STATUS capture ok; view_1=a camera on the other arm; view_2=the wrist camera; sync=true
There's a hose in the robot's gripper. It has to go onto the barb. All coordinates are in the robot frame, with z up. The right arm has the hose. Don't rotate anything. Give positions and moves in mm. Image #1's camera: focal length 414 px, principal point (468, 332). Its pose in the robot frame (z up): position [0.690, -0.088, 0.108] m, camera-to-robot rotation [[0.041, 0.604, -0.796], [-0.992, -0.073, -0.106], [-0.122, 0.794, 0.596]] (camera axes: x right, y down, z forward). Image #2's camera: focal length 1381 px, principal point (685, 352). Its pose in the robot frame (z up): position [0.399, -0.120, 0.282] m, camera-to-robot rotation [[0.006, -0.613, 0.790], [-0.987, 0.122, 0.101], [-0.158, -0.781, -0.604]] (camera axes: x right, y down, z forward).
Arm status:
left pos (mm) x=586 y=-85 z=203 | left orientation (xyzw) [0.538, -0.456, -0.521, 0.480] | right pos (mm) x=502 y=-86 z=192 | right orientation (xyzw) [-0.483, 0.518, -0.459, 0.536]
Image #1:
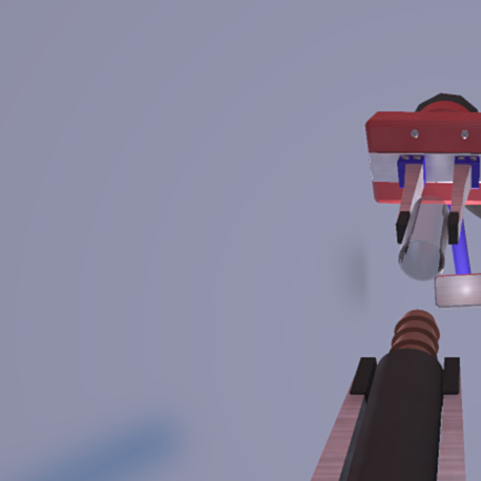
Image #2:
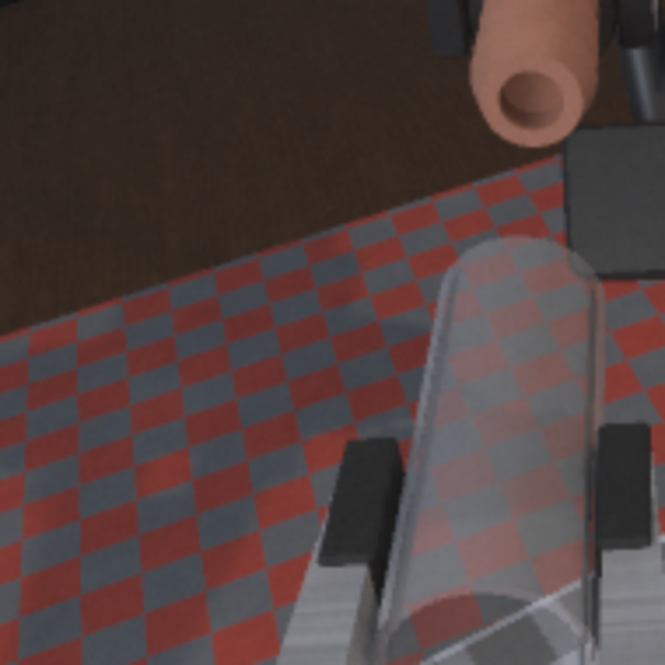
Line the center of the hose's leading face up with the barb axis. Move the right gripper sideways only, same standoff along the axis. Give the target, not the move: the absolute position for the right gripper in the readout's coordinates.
x=502 y=-88 z=204
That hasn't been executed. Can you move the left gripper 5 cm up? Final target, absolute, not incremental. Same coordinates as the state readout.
x=586 y=-85 z=253
